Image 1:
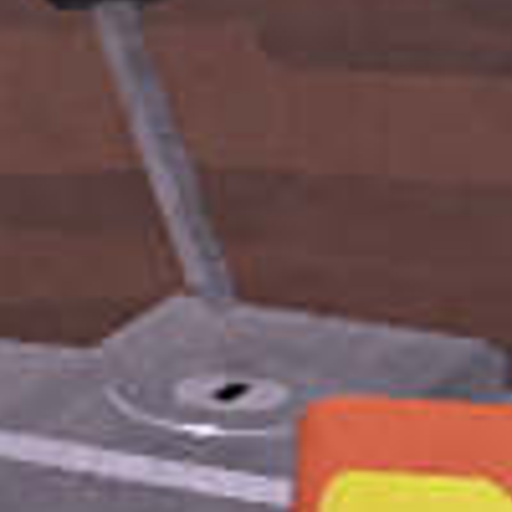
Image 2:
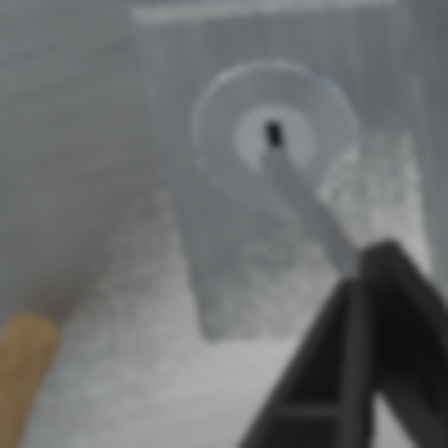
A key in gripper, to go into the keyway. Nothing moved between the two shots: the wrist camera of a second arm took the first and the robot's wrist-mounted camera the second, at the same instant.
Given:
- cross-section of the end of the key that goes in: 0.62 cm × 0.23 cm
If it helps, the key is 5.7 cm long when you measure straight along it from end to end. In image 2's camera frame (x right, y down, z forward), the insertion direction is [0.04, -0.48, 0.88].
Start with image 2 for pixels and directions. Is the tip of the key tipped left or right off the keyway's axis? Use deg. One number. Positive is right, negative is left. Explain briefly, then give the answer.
Tip at (266, 156)
50 mm back along its center line: (433, 382)
If it were straight, that would be at (204, 365)
The difference has a component of 229.3 px right
At about 8.66 px/mm, that's 229.3 / 8.66 = 26.5 mm
Its back end leans asin(26.5 / 50) = 32° that way, so its tip points left
Answer: -32
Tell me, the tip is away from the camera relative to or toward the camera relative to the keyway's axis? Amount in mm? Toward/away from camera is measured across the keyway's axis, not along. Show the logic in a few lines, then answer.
Image 2: tip at (266, 156), keyway at (275, 140)
Image 1: tip at (222, 307), keyway at (230, 392)
Let g be the gap along the axis, d the offset away from image 2's camera, and s the offset to the right in image 2
s ≈ -0.6 mm
In image 2 it looks 2.5 mm out along the axis: 0.48 g + 0.88 d = 2.5
In image 1 it looks 8.7 mm out along the axis: 0.95 g + 0.22 d + 0.21 s = 8.7
Solving: g = 9.9 mm, d = -2.5 mm
Answer: Toward, 2.5 mm
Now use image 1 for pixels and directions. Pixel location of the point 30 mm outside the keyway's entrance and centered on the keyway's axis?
(246, 110)
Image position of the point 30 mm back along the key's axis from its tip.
(124, 35)
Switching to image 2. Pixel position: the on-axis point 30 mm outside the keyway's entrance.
(245, 244)
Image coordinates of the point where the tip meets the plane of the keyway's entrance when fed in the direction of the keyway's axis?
(276, 125)
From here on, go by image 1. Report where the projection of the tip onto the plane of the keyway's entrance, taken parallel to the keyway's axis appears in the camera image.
(217, 398)
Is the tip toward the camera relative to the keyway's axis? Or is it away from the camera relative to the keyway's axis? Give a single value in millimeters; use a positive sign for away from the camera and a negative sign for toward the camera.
-2.2
